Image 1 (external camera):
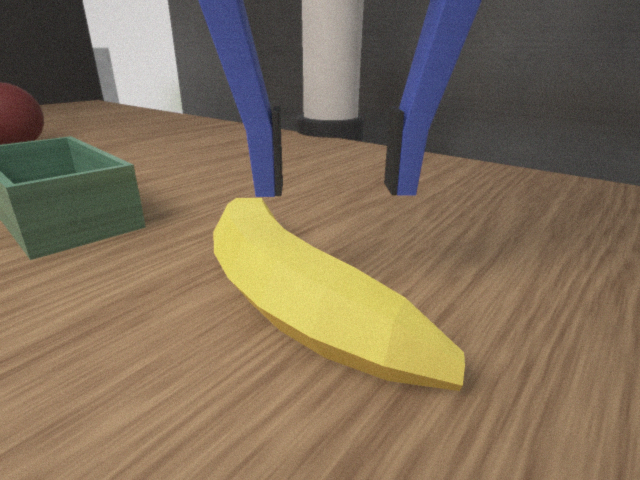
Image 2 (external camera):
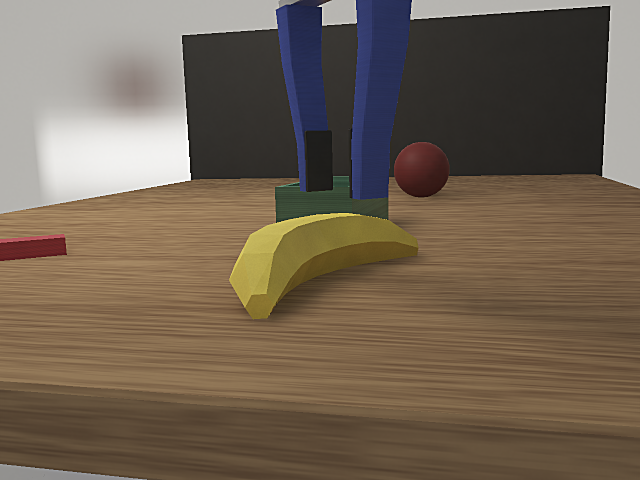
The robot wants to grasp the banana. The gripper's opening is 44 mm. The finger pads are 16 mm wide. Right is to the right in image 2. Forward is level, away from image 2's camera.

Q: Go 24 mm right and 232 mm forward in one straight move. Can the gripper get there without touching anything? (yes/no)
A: yes
